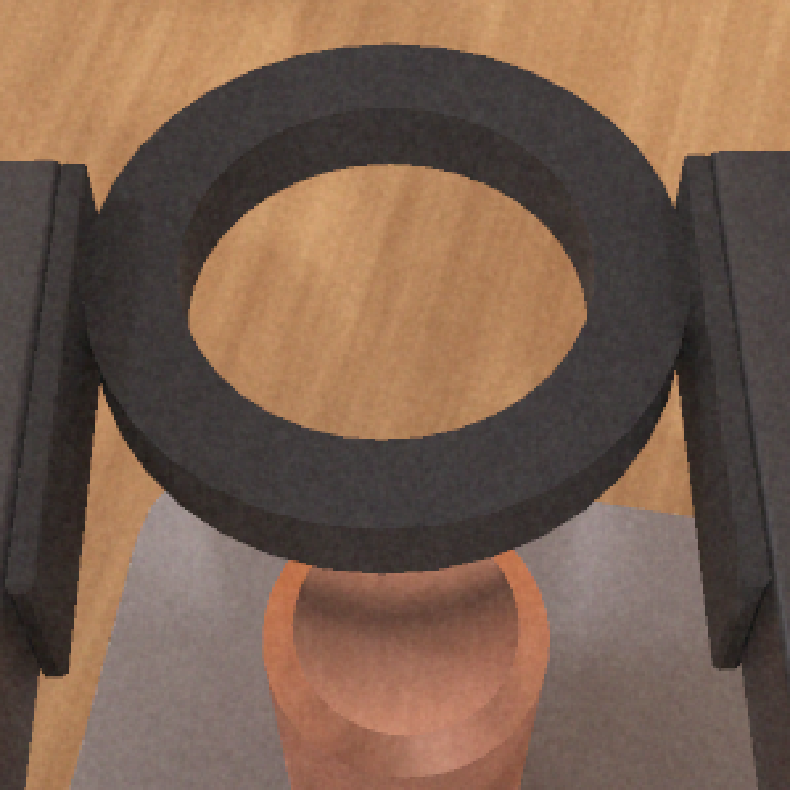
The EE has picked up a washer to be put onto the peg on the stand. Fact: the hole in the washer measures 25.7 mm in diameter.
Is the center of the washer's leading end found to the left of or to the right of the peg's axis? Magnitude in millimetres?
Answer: 1.1 mm left
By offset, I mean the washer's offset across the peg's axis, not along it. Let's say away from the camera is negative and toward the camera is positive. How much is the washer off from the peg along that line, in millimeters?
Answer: -18.9 mm
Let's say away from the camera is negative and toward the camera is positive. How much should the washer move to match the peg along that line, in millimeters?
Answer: +18.9 mm
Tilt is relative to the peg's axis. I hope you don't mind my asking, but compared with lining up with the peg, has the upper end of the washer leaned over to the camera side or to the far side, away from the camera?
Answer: Far side
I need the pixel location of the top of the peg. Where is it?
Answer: (405, 623)
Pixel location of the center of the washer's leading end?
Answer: (387, 316)
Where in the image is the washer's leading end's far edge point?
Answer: (386, 101)
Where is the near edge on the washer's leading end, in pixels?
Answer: (387, 575)
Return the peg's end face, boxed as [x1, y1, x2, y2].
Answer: [293, 519, 519, 734]
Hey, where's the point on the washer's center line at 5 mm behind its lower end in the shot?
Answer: (386, 269)
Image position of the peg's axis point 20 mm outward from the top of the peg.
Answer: (406, 490)
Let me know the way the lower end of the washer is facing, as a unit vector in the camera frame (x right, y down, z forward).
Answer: [0.02, 0.57, 0.82]
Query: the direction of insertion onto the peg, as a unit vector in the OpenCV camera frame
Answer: [0.01, 0.49, 0.87]
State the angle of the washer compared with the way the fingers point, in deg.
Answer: 90
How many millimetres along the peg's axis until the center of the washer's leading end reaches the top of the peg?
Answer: 5.2 mm
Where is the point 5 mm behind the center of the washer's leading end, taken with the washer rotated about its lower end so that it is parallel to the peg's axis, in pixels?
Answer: (386, 275)
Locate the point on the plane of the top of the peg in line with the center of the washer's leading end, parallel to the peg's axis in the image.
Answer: (387, 354)
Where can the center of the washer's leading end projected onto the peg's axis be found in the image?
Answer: (406, 593)
